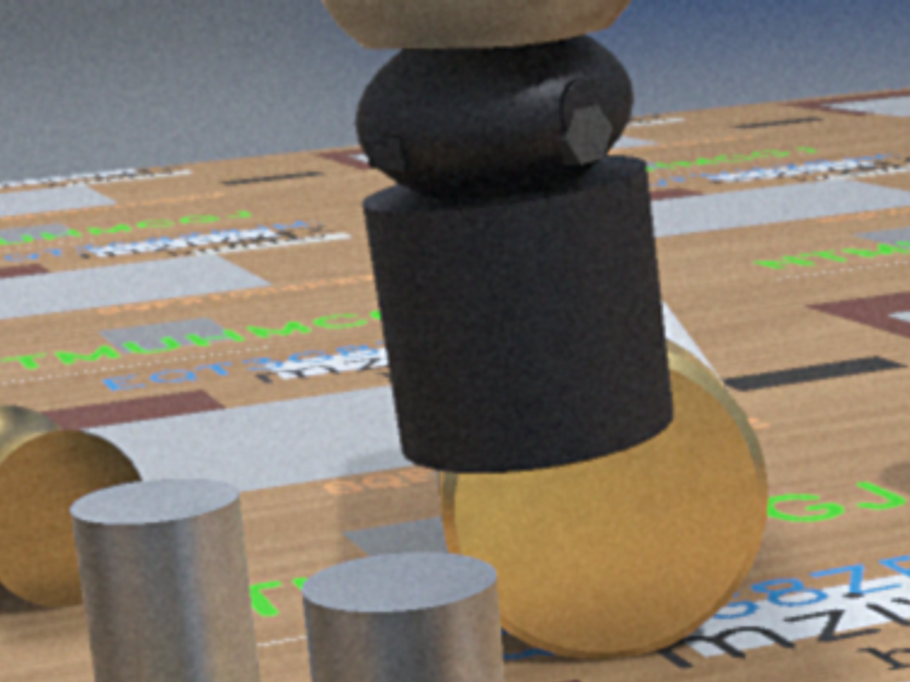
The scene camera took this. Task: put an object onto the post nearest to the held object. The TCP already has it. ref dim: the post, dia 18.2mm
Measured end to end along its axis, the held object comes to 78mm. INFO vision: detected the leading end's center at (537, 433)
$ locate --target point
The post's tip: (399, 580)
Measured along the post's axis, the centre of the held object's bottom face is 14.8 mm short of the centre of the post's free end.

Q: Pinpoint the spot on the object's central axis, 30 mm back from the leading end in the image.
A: (490, 80)
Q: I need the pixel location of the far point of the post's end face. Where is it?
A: (400, 553)
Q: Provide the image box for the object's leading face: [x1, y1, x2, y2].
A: [401, 396, 674, 475]
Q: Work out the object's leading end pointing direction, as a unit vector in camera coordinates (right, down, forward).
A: [0.13, 0.92, 0.38]
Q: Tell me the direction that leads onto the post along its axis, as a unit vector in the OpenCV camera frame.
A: [0.06, 0.93, 0.36]
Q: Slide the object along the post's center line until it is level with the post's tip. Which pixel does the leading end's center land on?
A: (547, 595)
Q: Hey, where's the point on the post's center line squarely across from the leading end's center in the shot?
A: (385, 424)
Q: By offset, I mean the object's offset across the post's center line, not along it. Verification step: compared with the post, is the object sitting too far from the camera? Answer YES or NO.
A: NO
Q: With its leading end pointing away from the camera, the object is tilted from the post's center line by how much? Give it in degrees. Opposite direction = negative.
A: 1
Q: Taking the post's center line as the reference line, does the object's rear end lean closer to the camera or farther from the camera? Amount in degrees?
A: Closer, 1 degree
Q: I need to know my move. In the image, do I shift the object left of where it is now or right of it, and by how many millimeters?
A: Left of it, 13.4 mm
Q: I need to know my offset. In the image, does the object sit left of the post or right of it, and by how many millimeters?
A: Right of it, 13.4 mm
